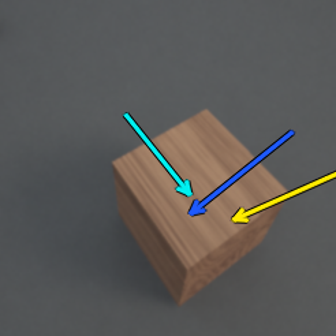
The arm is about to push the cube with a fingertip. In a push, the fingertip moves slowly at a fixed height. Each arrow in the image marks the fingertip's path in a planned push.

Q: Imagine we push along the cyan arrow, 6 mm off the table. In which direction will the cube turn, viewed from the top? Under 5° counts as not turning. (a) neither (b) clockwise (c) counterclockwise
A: b
